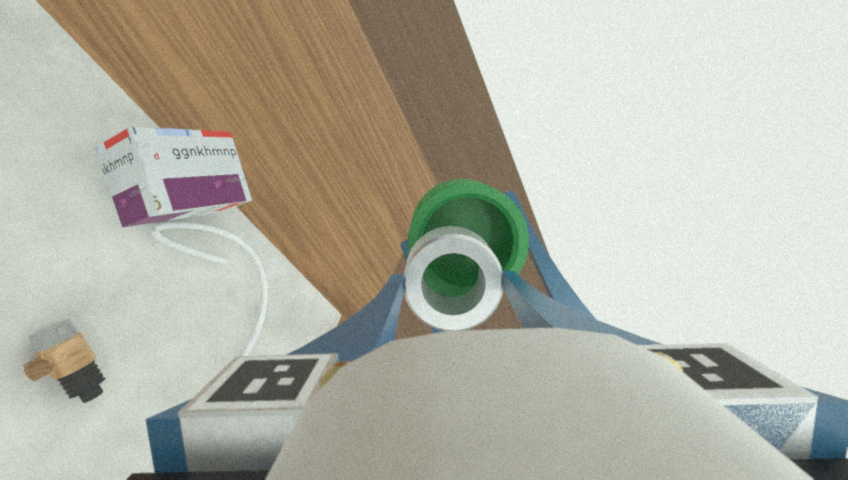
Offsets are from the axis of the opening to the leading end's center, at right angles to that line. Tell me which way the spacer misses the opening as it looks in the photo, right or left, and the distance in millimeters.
Left, 7.6 millimeters

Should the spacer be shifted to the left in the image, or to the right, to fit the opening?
It should be shifted to the right.

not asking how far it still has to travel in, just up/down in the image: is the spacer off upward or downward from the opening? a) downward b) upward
a

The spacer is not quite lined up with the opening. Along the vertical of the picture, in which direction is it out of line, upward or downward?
Downward
